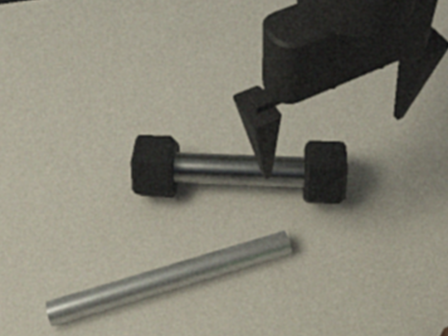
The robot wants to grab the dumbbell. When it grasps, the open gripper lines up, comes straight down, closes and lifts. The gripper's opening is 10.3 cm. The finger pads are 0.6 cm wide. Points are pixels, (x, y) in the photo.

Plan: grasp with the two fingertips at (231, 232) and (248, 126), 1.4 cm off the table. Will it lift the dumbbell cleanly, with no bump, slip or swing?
Yes.
